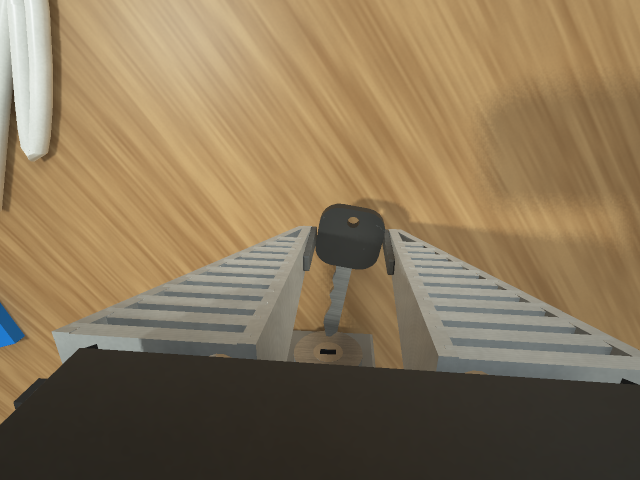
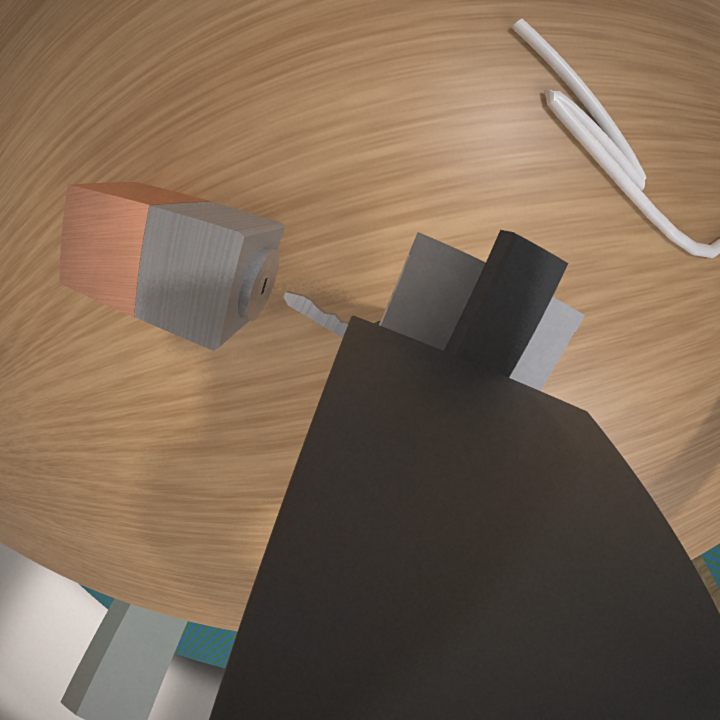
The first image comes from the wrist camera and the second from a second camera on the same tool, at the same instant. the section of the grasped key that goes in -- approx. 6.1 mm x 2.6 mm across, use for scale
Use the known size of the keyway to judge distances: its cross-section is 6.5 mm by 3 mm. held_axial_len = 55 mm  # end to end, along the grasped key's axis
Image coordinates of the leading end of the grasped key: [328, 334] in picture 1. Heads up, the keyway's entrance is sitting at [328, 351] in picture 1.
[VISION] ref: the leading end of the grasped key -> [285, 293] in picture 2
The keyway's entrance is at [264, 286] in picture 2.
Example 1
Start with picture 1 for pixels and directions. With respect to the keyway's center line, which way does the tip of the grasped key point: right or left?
left

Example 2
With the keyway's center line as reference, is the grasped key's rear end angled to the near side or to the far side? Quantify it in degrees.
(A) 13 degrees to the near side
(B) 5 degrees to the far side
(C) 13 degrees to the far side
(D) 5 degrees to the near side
D

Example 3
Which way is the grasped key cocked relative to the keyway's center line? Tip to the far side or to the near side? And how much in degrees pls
5 degrees to the far side

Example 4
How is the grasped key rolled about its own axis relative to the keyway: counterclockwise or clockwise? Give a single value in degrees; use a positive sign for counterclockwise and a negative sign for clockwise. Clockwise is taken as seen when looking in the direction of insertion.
-1
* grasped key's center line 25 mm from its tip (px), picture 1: [339, 282]
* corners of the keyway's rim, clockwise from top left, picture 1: [320, 349], [336, 349], [335, 354], [319, 353]
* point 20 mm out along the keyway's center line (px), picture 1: [328, 310]
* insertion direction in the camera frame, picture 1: [-0.01, 0.92, 0.40]
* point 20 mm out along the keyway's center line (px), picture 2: [313, 304]
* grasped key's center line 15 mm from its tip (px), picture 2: [320, 314]
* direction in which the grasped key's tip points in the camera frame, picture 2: [-0.86, -0.51, -0.05]
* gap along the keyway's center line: 9 mm
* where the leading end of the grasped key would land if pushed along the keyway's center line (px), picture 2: [264, 285]
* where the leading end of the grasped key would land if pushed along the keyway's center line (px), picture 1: [328, 351]
